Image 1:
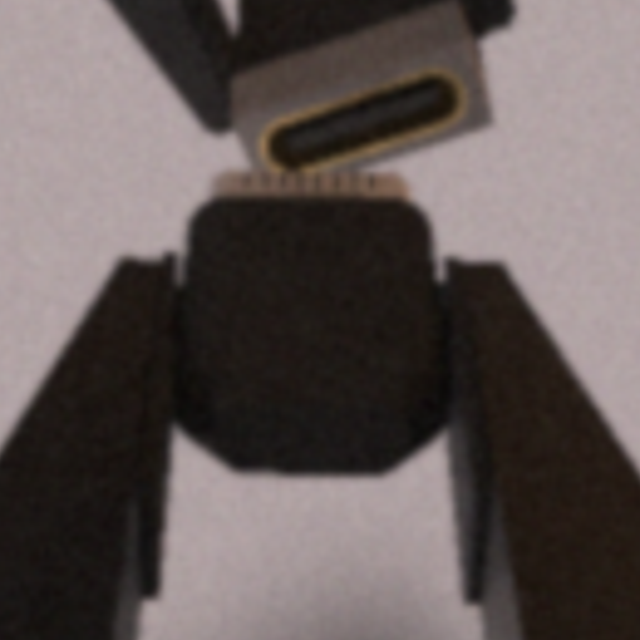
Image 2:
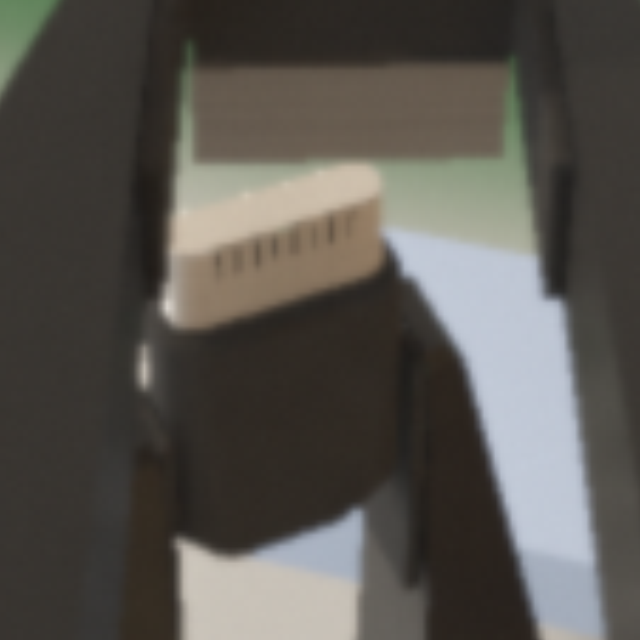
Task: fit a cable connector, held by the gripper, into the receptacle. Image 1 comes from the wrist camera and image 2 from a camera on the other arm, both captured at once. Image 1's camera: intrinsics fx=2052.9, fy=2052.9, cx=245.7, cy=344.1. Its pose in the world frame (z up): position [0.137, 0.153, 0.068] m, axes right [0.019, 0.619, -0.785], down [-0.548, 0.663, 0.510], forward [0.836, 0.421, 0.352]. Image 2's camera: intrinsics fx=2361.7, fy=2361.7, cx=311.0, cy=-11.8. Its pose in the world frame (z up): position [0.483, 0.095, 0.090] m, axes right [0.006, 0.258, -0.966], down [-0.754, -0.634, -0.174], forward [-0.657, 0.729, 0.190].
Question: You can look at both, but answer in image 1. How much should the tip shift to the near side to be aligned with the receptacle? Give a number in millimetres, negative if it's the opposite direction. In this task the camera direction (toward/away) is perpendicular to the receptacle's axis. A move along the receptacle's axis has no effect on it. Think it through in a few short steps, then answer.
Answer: Image 1: tip at [308, 193], receptacle at [362, 123]
Image 2: tip at [273, 207], receptacle at [345, 118]
Let g be the gap along the axis, d the offset away from image 1's camera, and s the offset to the right in image 1
s ≈ -6.0 mm
In image 1 it looks 6.9 mm out along the axis: 0.46 g + 0.89 d + 0.03 s = 6.9
In image 2 it looks 8.2 mm out along the axis: 0.72 g - 0.65 d - 0.25 s = 8.2
Solving: g = 11.2 mm, d = 2.1 mm
Answer: 2.1
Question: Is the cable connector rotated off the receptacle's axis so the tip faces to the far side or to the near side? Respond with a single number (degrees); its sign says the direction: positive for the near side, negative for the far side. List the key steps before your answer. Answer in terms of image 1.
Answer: Tip at [308, 193]
30 mm back along its center line: [310, 348]
If it were straight, that would be at [311, 351]
The difference has a component of 3.0 px to the near side
At about 9.02 px/mm, that's 3.0 / 9.02 = 0.3 mm
Its rear end leans asin(0.3 / 30) = 1° that way, so its tip points to the far side
Answer: -1
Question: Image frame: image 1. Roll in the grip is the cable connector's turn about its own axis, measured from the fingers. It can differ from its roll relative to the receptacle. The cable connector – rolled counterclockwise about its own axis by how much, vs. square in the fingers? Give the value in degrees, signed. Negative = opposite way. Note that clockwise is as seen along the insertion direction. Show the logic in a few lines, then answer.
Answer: Across its tip, its midline runs from [207, 192] to [410, 194]
Square in the fingers, that would run from [207, 192] to [410, 194]
So it's rolled about 0°
Answer: 0
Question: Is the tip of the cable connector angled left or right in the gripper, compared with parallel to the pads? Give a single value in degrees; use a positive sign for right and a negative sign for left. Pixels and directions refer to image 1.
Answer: 0
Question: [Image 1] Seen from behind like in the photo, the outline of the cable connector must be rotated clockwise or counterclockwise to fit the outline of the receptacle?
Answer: counterclockwise
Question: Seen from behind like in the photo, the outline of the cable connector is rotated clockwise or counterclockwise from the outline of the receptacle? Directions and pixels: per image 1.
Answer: clockwise
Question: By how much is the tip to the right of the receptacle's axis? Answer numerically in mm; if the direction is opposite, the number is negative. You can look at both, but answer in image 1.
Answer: -6.0
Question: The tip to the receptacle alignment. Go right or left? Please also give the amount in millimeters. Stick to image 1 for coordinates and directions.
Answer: 6.0 mm right
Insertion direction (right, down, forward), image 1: [0.02, -0.55, 0.84]
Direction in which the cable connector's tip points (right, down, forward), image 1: [0.02, -0.54, 0.84]
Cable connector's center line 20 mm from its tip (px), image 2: [274, 352]
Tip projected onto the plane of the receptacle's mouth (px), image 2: [272, 118]
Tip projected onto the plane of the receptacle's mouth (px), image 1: [308, 143]
